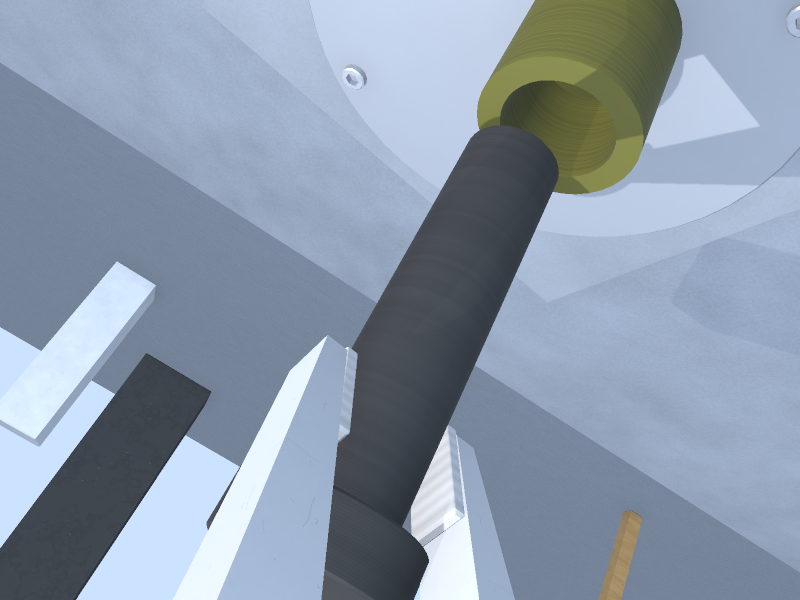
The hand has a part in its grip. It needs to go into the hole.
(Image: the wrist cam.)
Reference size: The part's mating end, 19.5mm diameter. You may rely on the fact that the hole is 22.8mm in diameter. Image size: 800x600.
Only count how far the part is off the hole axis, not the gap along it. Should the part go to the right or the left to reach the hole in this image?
The right

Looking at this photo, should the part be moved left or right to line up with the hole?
It should be moved right.

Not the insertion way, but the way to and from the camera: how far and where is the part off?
9.2 mm too far from the camera
